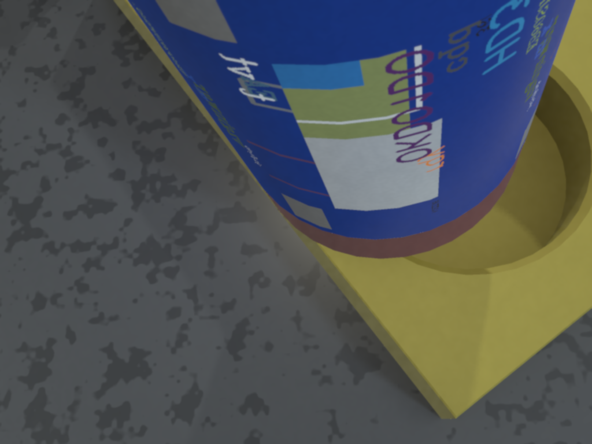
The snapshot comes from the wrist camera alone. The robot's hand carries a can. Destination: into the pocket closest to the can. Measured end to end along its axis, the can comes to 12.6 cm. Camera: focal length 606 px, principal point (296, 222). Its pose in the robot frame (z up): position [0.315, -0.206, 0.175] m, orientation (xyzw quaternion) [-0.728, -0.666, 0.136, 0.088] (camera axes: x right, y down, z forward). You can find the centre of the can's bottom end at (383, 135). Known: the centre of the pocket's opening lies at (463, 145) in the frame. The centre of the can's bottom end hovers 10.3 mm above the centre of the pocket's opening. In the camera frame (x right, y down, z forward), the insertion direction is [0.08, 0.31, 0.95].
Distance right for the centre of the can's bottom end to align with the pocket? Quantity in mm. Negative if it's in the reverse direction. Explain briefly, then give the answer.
Lower end at (383, 135), pocket at (463, 145)
Gap along the axis ≈ 10.3 mm
Pushed straight in, it lands at (381, 152)
Its miss has a component of 77.6 px left
Scale that way ≈ 3.76 px/mm
Offset = 77.6 / 3.76 = 20.6 mm
=> +20.6
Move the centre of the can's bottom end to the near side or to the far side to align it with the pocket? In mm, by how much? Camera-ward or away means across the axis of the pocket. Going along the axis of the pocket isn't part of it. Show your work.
Lower end at (383, 135), pocket at (463, 145)
Gap along the axis ≈ 10.3 mm
Pushed straight in, it lands at (381, 152)
Its miss has a component of 26.6 px to the near side
Scale that way ≈ 3.39 px/mm
Offset = 26.6 / 3.39 = 7.8 mm
=> far side, 7.8 mm
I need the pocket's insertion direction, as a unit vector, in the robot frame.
[0.00, 0.00, -1.00]
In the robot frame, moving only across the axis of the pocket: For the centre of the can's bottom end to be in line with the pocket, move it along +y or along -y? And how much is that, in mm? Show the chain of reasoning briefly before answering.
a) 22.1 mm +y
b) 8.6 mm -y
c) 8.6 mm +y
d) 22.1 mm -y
Move right ≈ 20.7 mm, along [0.37, 0.93, 0.00]
Move to the far side ≈ 7.8 mm, along [-0.93, 0.37, 0.00]
y: 20.7 × 0.93 + 7.8 × 0.37 = 22.1 mm
=> a
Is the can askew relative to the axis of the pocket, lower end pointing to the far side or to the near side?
far side
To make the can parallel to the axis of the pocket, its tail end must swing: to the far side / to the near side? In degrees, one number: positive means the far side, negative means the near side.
+3
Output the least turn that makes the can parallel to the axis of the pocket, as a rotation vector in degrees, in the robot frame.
[-7, 0, 0]
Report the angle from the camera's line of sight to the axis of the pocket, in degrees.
27 degrees
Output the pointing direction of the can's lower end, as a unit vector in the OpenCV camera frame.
[0.20, 0.30, 0.93]
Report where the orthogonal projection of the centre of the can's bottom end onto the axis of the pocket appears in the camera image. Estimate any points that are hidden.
(471, 128)
